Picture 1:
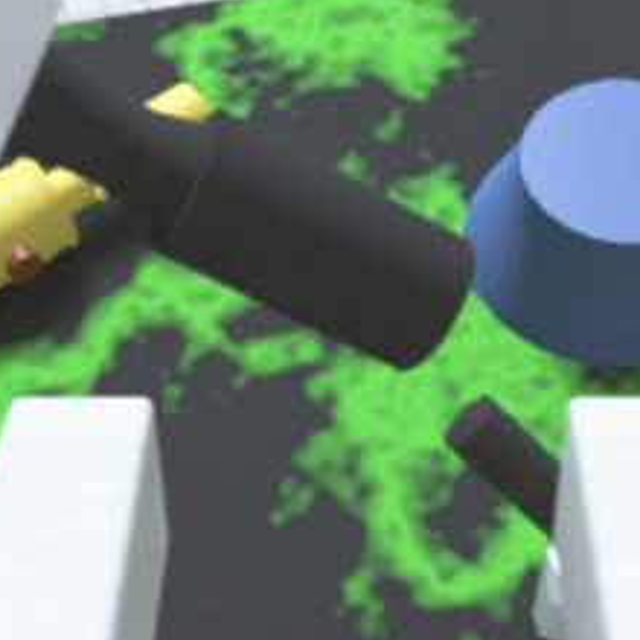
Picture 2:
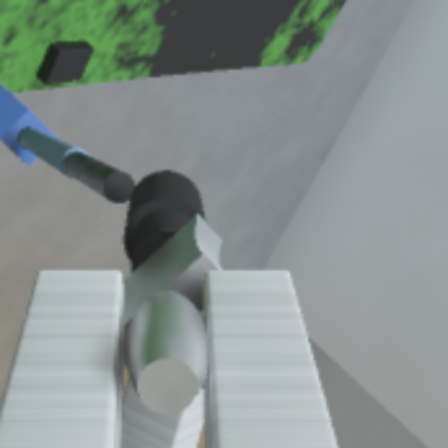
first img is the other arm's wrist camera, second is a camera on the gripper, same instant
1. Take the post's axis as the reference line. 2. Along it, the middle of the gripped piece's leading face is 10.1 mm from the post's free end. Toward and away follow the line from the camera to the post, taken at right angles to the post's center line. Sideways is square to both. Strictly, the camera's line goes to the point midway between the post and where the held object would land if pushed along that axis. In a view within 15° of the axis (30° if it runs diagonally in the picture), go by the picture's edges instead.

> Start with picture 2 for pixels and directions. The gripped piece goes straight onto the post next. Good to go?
No. Swing the gripped piece's back end 15° right and 4° toward the top of the picture, pivoting on its leading end. Shift the gripped piece 5 mm left and 2 mm toward the top of the picture. Then guide it straight on.
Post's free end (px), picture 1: (468, 421)
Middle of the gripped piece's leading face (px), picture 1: (435, 306)
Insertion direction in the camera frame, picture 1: [0.70, 0.62, 0.35]
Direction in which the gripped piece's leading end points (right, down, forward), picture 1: [0.85, 0.40, 0.35]
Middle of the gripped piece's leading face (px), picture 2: (165, 205)
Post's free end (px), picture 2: (119, 187)
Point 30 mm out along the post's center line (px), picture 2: (164, 212)
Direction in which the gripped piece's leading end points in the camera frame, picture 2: [0.00, -0.31, 0.95]
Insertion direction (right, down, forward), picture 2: [-0.25, -0.23, 0.94]
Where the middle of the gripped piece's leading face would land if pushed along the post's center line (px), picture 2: (150, 197)
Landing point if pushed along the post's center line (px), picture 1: (520, 386)
